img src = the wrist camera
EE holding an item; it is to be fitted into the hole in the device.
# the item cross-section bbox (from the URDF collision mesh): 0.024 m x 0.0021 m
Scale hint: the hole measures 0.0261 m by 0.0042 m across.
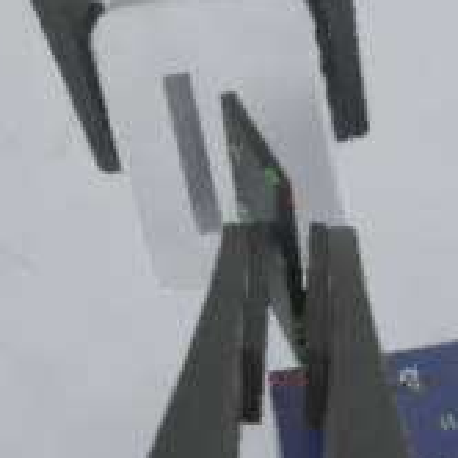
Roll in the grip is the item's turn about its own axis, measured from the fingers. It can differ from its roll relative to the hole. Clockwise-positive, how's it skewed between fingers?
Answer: -9°
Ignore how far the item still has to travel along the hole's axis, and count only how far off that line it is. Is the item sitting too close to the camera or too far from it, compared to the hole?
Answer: Too close
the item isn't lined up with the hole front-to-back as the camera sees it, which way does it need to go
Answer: back, away from the camera
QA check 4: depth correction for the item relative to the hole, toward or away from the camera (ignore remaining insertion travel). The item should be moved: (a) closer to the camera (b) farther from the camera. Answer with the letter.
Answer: b
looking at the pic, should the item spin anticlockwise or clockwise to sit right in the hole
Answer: anticlockwise
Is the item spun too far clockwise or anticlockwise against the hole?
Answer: clockwise
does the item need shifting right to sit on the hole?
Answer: no
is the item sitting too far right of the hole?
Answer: yes
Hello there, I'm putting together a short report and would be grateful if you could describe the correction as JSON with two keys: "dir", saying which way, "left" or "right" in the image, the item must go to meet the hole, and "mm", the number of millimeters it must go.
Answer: {"dir": "left", "mm": 6.6}
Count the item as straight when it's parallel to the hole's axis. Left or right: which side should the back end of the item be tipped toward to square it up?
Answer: Left
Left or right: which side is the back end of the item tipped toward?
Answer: Right
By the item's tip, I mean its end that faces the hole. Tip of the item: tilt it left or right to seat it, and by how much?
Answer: Right by 15°
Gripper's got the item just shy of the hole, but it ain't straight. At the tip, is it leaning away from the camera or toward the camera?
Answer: Away
